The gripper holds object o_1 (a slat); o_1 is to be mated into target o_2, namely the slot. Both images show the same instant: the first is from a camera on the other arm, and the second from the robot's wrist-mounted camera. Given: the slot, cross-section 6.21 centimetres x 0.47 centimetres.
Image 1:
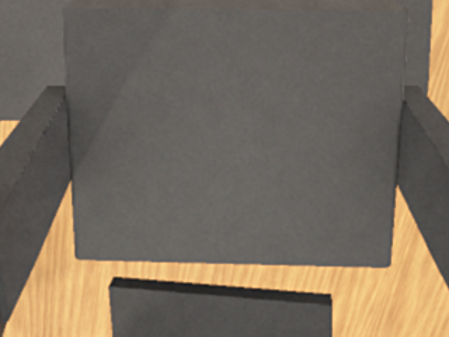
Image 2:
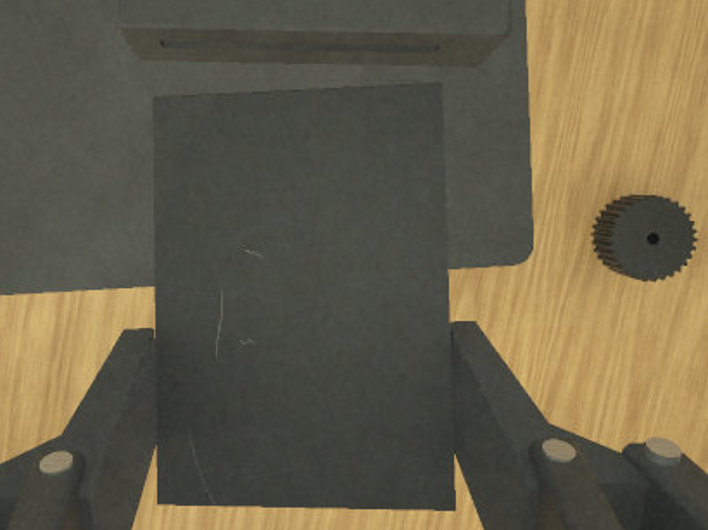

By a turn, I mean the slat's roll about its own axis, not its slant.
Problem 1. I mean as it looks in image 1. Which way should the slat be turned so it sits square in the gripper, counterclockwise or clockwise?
counterclockwise
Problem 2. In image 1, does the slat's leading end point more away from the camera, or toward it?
toward
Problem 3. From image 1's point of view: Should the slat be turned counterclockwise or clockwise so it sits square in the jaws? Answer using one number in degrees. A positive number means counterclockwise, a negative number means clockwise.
7
